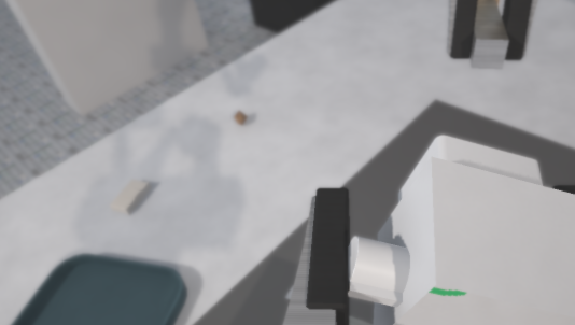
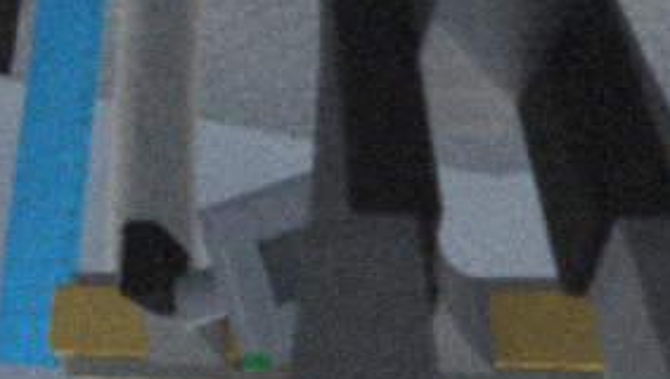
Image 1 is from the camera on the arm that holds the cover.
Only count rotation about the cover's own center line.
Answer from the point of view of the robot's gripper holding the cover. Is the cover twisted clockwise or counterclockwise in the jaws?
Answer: Clockwise
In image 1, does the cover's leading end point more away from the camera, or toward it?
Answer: Away
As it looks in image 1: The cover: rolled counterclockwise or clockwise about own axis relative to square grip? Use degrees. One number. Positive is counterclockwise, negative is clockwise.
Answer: -18.3
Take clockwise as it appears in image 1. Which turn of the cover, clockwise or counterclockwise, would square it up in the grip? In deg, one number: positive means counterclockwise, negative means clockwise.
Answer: 18.3
